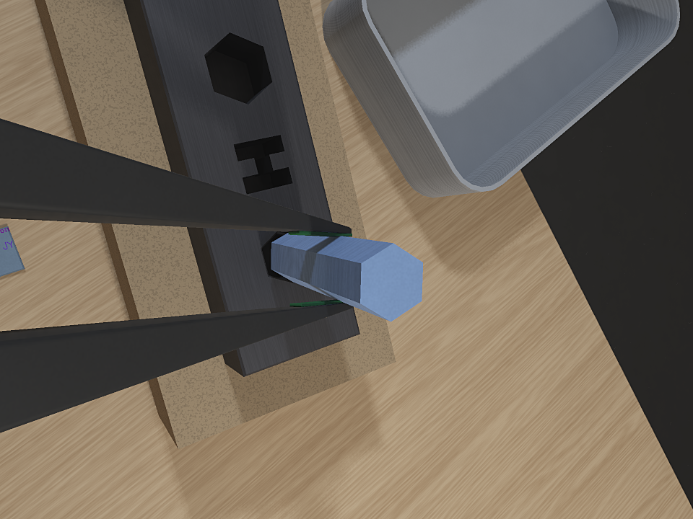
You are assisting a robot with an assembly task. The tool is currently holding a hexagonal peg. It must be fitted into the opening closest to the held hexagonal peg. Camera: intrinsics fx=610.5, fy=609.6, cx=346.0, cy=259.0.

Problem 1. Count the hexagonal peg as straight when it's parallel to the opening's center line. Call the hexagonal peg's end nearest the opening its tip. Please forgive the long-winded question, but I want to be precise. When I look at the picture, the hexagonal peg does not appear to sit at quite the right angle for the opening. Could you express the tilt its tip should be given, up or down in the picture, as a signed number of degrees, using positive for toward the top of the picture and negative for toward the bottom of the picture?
-4°
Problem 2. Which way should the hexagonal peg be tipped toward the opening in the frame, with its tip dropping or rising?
dropping
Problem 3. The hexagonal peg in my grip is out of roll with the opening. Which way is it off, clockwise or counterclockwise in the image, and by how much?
Clockwise, by 15°.
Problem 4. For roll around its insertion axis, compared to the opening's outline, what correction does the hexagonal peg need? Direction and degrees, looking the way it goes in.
Counterclockwise 15°
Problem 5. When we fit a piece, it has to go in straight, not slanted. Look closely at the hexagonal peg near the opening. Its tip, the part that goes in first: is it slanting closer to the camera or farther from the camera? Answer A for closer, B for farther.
B
